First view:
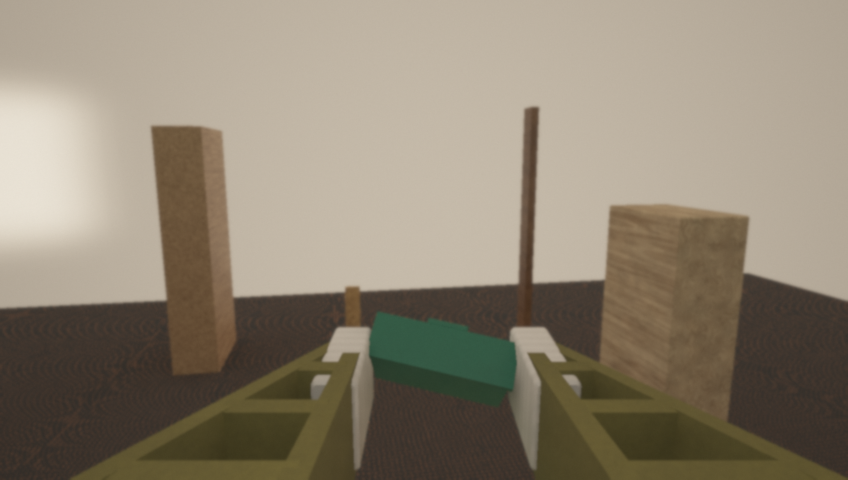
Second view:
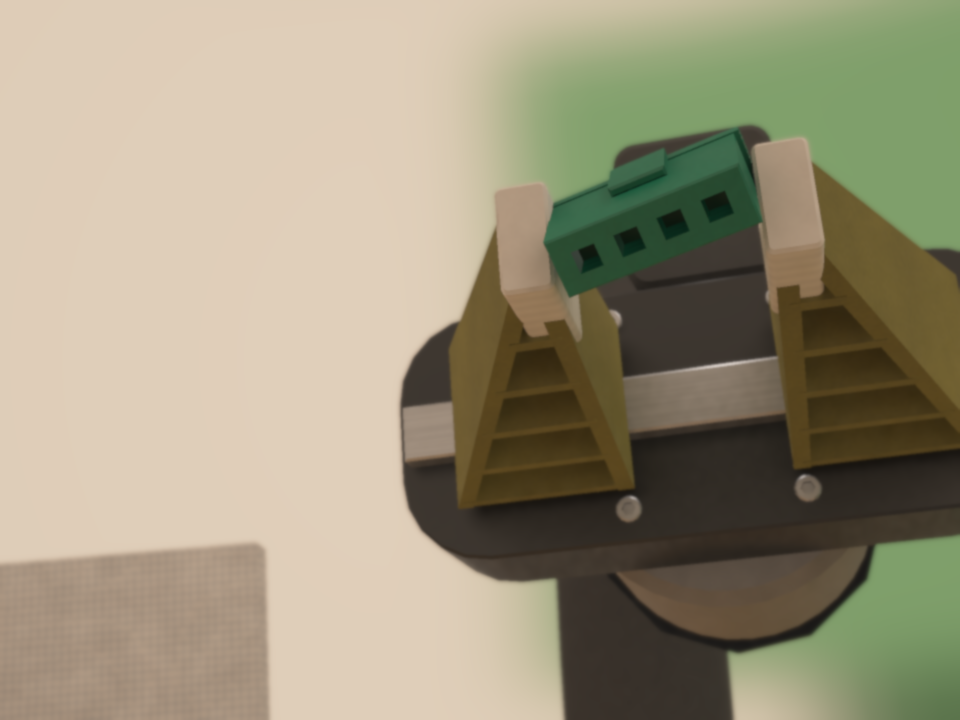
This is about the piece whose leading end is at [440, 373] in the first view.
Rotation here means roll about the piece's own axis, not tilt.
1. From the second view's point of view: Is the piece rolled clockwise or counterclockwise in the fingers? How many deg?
counterclockwise, 13.4°

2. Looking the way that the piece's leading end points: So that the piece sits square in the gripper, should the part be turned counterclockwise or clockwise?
counterclockwise

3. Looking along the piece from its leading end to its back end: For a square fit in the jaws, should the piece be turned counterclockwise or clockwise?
clockwise

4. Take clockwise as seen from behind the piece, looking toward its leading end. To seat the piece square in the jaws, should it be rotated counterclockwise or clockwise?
counterclockwise
